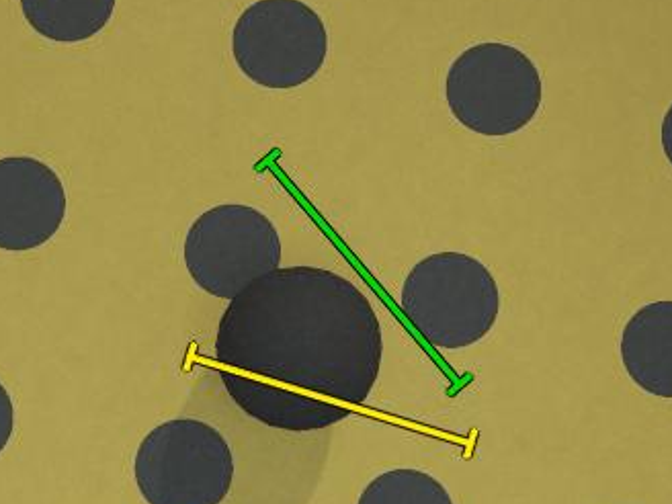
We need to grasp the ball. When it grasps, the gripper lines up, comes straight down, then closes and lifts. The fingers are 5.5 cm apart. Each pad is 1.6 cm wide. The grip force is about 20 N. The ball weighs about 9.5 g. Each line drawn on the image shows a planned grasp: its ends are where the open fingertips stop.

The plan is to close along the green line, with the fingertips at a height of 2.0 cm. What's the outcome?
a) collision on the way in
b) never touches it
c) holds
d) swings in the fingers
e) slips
e
